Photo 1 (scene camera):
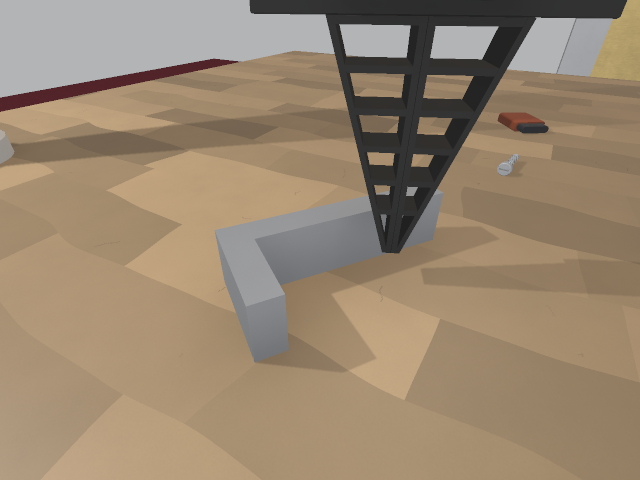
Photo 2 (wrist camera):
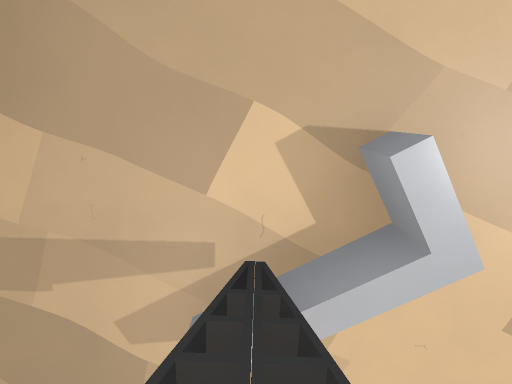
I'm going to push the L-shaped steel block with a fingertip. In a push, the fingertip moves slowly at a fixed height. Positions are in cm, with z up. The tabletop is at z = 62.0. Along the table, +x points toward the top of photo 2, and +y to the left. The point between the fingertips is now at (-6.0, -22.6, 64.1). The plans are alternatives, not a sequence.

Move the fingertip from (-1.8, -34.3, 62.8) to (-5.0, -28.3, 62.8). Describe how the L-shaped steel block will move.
It slides along with almost no turn.

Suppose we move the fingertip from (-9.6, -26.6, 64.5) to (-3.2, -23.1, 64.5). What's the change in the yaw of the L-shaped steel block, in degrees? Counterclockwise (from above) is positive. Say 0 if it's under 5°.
-51

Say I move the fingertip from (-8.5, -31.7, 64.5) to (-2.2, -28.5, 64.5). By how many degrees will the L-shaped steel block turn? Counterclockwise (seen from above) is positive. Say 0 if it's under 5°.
31

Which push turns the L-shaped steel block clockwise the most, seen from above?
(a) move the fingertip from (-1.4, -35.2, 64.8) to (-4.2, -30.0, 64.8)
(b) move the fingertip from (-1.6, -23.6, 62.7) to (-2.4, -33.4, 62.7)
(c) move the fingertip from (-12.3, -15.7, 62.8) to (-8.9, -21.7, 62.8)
(b)

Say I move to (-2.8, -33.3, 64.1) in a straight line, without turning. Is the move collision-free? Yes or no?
No

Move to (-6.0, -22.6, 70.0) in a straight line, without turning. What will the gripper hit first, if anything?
Nothing

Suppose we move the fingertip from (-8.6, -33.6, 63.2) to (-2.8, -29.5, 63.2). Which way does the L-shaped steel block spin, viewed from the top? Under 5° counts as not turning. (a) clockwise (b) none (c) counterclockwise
c

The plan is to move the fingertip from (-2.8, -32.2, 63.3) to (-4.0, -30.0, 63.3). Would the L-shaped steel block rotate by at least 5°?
No

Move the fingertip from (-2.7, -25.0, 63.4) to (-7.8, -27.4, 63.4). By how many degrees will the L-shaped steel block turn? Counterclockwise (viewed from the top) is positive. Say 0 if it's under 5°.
-23
